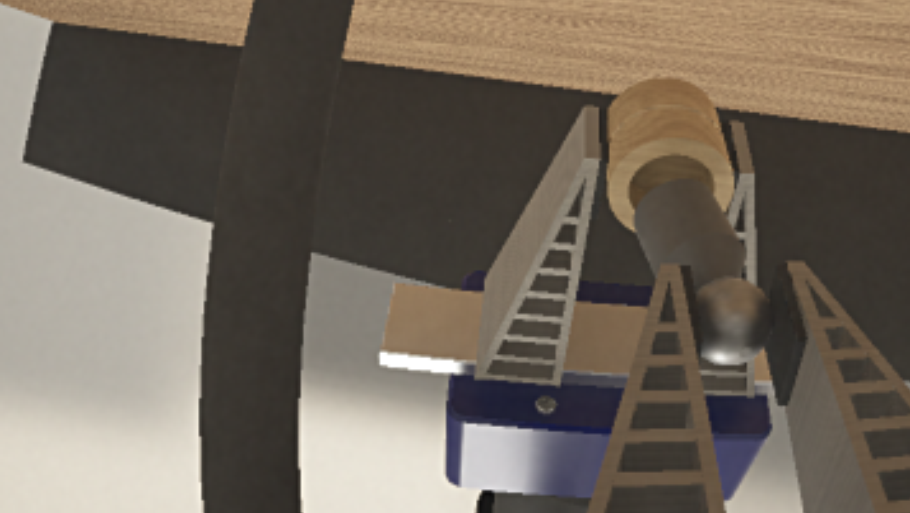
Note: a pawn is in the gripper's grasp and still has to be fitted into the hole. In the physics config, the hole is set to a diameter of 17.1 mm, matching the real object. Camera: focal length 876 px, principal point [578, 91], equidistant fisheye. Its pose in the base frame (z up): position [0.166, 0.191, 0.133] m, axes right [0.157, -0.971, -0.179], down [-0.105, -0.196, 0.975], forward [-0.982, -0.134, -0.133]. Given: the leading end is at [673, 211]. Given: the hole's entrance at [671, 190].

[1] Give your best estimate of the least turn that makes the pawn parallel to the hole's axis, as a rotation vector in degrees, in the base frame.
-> [-7, -3, 9]

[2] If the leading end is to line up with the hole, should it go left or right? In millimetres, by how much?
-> 0.2 mm right

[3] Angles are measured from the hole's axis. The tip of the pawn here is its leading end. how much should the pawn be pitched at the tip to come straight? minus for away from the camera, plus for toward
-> -2.5°

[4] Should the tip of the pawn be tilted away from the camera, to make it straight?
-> Yes

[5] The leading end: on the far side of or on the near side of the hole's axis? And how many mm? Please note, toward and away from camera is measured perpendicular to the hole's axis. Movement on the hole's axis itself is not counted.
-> 1.8 mm to the far side

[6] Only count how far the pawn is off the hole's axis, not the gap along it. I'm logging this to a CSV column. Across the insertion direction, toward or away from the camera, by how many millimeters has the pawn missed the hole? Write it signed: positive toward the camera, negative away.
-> -1.8

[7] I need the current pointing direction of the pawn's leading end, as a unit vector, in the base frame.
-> [-0.80, 0.21, -0.56]

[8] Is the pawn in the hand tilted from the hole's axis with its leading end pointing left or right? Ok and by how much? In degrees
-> 12.1 degrees left

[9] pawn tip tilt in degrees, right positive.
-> -12.1

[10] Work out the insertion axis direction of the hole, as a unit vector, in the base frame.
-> [-0.79, 0.00, -0.61]
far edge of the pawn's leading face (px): [678, 240]
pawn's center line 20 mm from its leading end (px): [709, 281]
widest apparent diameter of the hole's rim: 87 px
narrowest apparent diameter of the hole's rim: 69 px
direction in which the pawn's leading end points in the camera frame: [-0.23, -0.50, 0.83]
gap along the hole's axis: 4.4 mm
